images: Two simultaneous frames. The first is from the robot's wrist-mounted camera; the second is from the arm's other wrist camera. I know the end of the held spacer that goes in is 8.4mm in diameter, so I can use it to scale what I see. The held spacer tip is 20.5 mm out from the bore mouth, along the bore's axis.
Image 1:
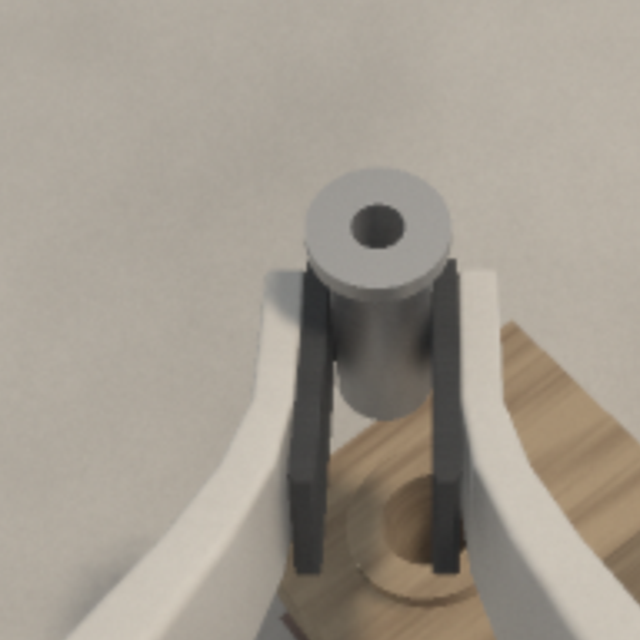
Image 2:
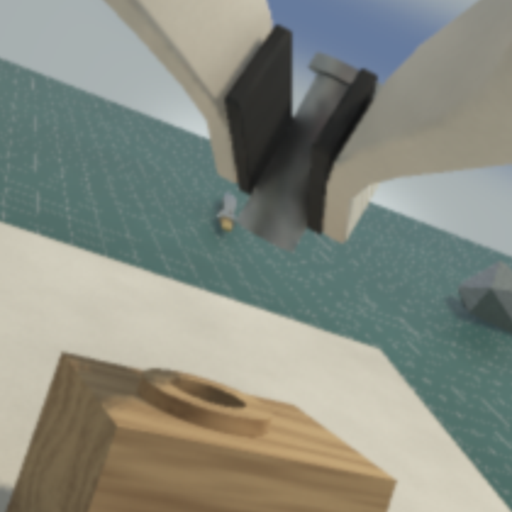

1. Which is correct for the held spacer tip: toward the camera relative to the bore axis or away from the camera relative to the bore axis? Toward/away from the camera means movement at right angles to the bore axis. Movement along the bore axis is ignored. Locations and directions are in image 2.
Away

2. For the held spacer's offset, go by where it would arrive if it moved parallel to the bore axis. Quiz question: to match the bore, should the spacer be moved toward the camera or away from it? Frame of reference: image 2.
Toward it

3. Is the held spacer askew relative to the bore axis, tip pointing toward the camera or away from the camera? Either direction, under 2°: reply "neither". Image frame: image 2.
Away

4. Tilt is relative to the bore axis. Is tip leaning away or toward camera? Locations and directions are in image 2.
away

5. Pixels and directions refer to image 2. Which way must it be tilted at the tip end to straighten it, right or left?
right

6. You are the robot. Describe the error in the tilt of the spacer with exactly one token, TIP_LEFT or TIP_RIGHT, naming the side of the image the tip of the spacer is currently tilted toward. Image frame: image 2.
TIP_LEFT
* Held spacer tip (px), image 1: (385, 379)
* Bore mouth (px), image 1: (430, 519)
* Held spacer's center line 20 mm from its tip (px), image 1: (379, 255)
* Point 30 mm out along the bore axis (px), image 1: (362, 356)
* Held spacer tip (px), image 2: (264, 236)
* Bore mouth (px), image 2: (208, 392)
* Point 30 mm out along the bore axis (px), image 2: (285, 164)
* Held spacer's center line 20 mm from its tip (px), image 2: (339, 101)
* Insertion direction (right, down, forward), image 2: [-0.32, 0.95, -0.07]
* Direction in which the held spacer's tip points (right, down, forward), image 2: [-0.48, 0.88, 0.01]
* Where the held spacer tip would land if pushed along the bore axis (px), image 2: (213, 388)
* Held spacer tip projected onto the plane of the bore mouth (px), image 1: (429, 487)
